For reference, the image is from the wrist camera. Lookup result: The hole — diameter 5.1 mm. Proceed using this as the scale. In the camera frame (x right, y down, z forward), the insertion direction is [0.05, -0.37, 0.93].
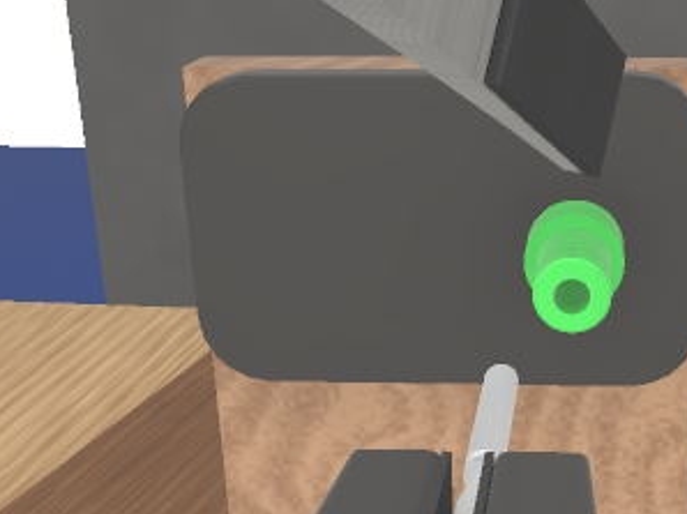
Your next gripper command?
Shift the grasped piece 8 mm right and 7 mm closer to the camera. Then slide it straight in.
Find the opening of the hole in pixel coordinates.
(571, 296)
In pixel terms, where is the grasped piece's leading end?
(501, 378)
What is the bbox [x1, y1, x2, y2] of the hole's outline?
[553, 279, 590, 314]
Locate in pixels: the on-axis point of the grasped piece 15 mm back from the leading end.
(492, 427)
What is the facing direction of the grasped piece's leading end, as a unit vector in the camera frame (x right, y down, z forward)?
[0.05, -0.37, 0.93]
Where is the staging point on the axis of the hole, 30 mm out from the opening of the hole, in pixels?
(566, 381)
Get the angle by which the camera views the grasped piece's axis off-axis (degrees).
23
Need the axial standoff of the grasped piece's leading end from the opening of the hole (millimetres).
16
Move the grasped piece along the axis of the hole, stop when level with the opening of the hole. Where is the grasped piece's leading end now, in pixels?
(510, 335)
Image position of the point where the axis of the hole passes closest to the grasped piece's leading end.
(569, 336)
